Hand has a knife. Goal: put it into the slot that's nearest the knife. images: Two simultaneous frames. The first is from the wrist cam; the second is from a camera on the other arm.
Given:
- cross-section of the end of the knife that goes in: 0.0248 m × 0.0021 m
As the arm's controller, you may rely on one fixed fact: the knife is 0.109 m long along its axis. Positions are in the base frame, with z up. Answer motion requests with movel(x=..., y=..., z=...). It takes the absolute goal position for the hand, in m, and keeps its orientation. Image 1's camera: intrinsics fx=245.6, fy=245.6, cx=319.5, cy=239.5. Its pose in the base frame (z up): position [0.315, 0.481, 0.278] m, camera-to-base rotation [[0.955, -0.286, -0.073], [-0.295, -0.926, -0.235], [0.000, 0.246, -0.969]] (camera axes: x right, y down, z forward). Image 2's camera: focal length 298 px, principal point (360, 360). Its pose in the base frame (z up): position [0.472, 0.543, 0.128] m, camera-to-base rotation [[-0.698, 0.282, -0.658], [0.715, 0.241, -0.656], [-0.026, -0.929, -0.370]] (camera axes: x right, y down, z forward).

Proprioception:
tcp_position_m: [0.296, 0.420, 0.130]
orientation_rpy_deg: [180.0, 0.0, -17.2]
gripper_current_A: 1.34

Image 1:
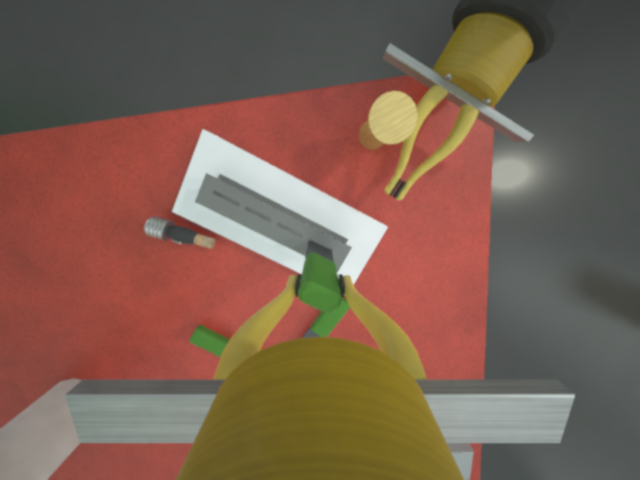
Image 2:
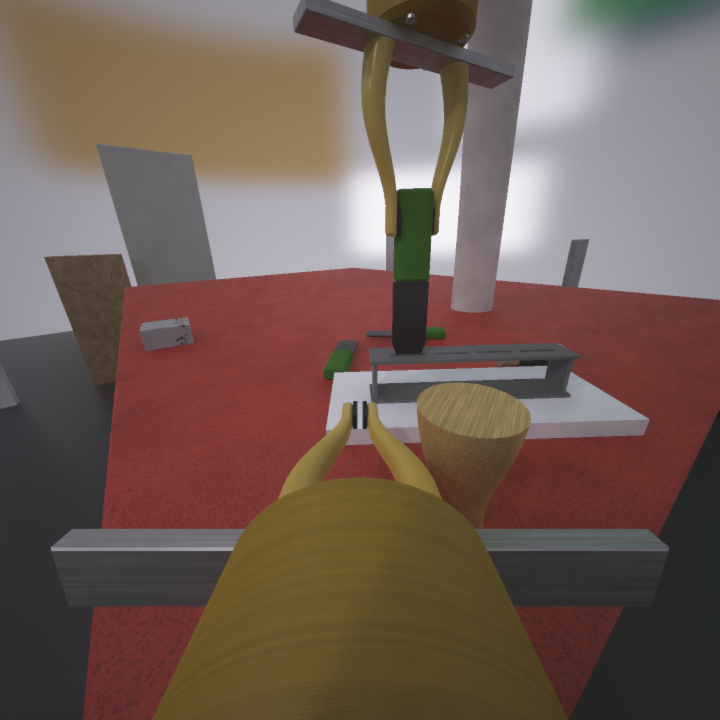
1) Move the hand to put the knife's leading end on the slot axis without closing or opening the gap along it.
movel(x=0.296, y=0.420, z=0.130)
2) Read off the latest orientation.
[180.0, 0.0, -17.2]
